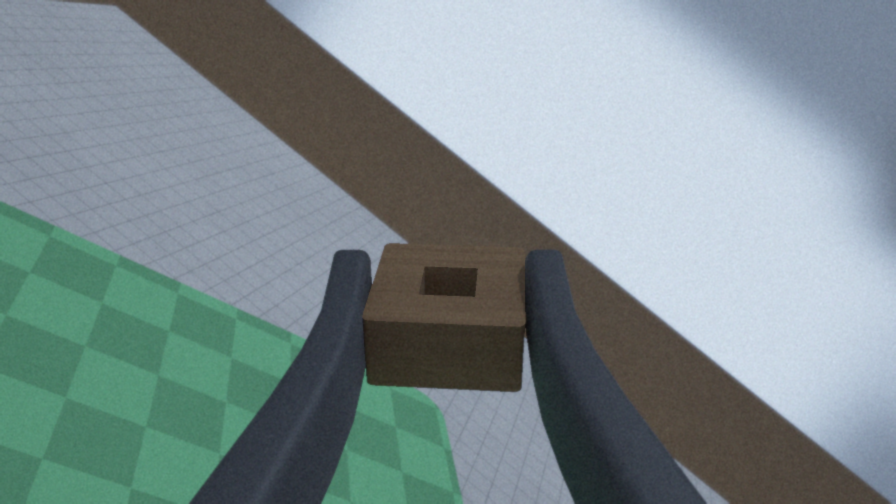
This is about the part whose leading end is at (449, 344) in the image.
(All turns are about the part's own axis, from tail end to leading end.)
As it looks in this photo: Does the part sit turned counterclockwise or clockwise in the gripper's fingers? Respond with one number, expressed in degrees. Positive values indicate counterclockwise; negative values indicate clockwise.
-5
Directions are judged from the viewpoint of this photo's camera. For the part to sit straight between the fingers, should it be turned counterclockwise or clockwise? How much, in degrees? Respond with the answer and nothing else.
Counterclockwise, 5°
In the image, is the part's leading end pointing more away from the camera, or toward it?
Away
